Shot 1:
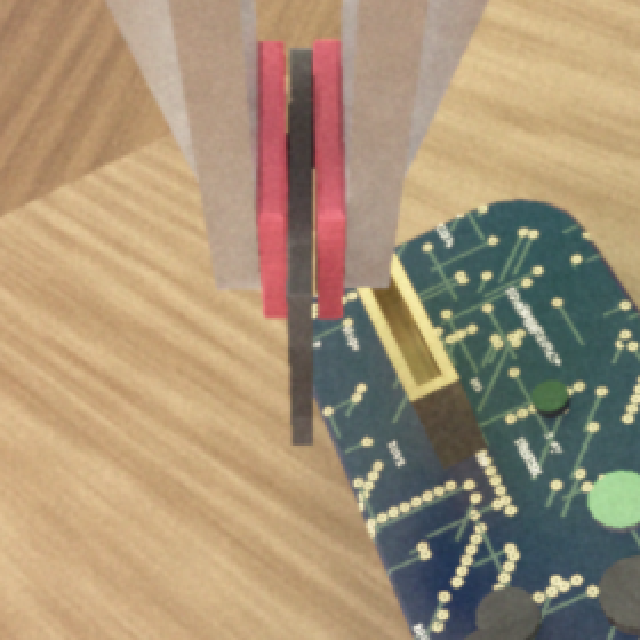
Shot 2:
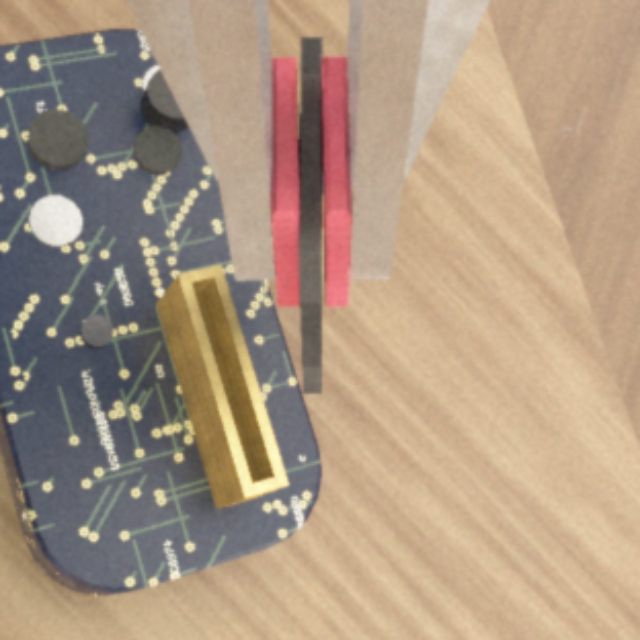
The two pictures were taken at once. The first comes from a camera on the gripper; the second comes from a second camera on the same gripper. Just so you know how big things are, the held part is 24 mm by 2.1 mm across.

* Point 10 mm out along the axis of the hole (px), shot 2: [255, 361]

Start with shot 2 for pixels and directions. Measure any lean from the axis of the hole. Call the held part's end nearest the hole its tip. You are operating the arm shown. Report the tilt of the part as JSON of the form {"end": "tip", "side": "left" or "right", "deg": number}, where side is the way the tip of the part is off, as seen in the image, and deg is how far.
{"end": "tip", "side": "right", "deg": 18}

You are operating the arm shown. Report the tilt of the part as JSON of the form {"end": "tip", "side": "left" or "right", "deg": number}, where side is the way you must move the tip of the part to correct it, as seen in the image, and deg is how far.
{"end": "tip", "side": "left", "deg": 18}

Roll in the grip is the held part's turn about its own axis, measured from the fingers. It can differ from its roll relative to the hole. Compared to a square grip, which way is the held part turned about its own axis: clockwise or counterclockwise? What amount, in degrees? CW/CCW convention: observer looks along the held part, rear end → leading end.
Clockwise, 1°
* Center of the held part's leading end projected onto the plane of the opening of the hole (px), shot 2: [294, 313]
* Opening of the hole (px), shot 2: [233, 378]
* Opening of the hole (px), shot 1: [390, 299]

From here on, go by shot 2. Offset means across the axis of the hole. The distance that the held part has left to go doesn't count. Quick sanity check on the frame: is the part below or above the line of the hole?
Above

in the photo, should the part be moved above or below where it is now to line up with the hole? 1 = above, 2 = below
2
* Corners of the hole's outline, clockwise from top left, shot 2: [191, 282], [214, 276], [275, 477], [252, 484]

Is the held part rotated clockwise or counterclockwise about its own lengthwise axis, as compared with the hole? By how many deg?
Clockwise, 20°
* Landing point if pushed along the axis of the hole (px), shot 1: [324, 376]
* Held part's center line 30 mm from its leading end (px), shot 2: [311, 152]
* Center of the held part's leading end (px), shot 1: [303, 337]

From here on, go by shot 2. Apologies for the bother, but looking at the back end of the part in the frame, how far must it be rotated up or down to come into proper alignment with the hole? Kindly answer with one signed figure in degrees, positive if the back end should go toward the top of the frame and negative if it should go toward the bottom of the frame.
-11°
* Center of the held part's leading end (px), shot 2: [313, 298]
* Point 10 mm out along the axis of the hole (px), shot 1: [363, 241]
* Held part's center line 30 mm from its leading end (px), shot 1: [300, 179]
